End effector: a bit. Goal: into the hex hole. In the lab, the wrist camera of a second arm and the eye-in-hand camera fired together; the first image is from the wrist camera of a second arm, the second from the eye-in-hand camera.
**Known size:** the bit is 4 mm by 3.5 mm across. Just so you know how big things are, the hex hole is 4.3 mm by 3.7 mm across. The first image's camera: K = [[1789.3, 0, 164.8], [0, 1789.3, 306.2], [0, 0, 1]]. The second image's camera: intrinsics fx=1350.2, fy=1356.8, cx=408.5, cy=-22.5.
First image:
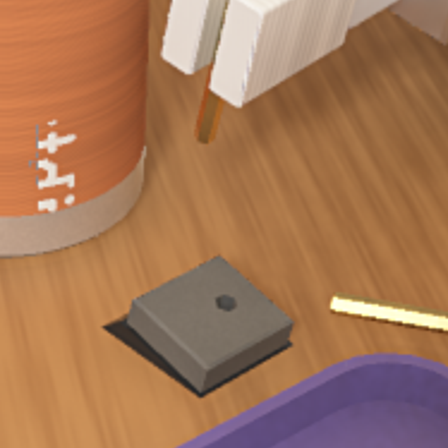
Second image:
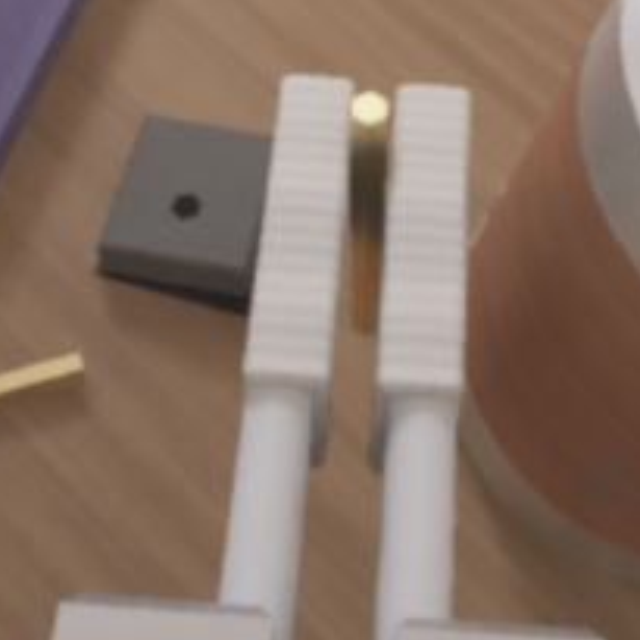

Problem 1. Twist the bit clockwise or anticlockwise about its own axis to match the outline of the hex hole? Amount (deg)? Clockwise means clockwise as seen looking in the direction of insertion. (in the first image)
Unclear from this view: somewhere between 26° clockwise and 1° anticlockwise. I'd look again from closer, or from another side.
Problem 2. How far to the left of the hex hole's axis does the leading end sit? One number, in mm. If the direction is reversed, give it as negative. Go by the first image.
11.3
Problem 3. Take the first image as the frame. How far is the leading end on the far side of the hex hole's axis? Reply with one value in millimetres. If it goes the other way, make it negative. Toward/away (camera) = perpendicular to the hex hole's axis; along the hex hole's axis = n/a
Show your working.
The first image: leading end at (203, 138), hex hole at (226, 302)
The second image: leading end at (366, 322), hex hole at (186, 206)
Let g be the gap along the axis, d the offset away from the first image's camera, and s the offset to the right in the first image
s ≈ -11.3 mm
In the first image it looks 27.9 mm out along the axis: 0.72 g + 0.7 d + 0.02 s = 27.9
In the second image it looks -16.4 mm out along the axis: 0.53 g - 0.82 d - 0.21 s = -16.4
Solving: g = 10.3 mm, d = 29.6 mm
So: 29.6
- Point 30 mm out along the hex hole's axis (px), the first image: (261, 176)
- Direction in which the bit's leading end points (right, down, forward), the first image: [-0.17, 0.67, 0.73]
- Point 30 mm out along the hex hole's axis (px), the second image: (165, 66)
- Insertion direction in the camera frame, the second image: [-0.05, 0.65, 0.75]
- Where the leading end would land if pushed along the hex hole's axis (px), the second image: (364, 362)
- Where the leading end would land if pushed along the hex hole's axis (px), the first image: (193, 180)
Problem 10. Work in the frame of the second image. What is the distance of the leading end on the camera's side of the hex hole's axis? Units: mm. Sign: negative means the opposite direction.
23.7
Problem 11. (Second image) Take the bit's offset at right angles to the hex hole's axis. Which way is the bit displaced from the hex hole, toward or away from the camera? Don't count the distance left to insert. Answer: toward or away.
toward
